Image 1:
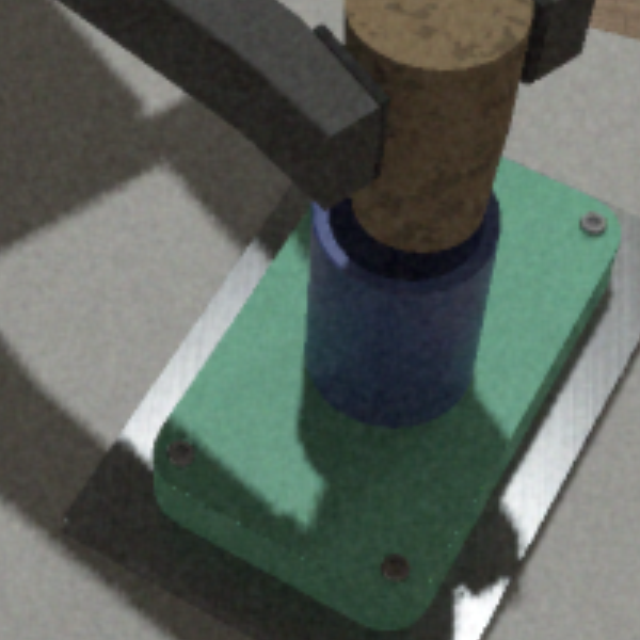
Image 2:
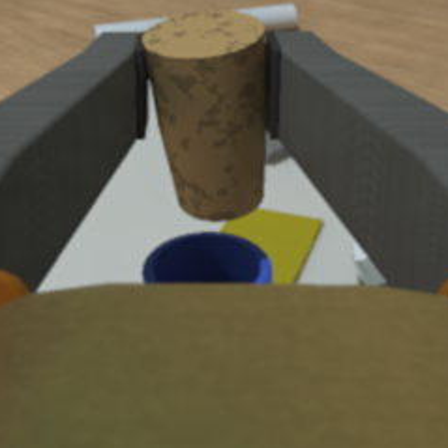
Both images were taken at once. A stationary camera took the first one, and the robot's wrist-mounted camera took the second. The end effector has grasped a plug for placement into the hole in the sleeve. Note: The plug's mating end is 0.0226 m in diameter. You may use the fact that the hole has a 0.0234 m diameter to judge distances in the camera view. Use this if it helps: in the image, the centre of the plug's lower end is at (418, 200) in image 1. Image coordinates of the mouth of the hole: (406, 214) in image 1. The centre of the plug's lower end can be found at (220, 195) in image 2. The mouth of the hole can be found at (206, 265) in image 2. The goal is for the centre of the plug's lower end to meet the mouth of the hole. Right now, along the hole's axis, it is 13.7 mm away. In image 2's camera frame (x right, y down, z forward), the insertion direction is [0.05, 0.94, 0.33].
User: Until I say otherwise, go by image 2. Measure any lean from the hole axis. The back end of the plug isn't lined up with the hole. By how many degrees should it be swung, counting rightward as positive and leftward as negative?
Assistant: +4°
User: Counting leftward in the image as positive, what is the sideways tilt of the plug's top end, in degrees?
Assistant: 4°
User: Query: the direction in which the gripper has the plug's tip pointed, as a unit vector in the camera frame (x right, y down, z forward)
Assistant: [0.12, 0.90, 0.41]
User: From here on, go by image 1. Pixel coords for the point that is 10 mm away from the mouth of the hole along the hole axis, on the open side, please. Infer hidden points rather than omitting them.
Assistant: (411, 175)
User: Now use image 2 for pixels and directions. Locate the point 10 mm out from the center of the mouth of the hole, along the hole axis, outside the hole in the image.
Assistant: (204, 225)
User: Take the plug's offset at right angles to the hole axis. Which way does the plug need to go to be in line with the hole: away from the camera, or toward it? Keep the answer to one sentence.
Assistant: It needs to go toward the camera.
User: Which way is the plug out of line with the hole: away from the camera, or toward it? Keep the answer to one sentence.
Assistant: It is out of line away from the camera.
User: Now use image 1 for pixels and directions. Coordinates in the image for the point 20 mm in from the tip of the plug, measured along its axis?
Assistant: (428, 103)
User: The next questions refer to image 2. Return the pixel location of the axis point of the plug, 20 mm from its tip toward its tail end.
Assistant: (211, 114)
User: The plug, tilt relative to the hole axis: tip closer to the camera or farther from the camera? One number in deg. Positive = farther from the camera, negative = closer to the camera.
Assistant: +5
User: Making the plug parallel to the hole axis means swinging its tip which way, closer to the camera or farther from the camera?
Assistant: closer
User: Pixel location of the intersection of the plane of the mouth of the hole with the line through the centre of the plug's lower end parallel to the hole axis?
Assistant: (222, 249)
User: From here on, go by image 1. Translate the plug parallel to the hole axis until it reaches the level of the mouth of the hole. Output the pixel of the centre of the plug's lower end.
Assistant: (411, 253)
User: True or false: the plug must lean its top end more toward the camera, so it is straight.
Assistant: True
